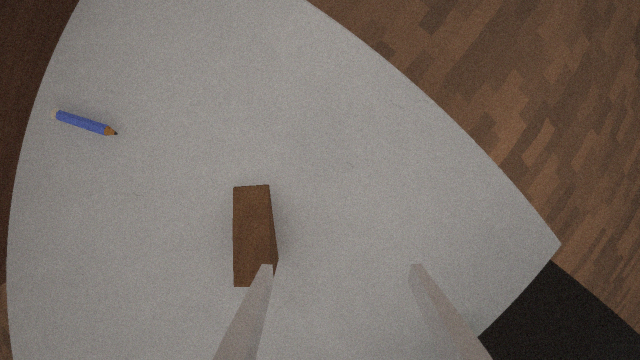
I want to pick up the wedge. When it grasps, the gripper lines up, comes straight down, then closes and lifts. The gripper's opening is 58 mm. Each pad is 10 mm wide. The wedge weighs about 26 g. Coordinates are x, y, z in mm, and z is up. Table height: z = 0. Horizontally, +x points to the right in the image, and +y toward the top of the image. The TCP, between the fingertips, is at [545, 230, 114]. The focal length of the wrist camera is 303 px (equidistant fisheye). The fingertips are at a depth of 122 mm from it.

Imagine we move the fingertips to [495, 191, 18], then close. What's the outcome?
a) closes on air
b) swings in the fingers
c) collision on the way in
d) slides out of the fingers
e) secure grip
e

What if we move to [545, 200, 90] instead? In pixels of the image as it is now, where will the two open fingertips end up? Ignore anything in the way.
[283, 295] and [390, 294]

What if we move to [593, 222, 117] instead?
[386, 289] and [500, 279]

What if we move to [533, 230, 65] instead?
[264, 227] and [365, 228]

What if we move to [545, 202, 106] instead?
[279, 310] and [397, 309]
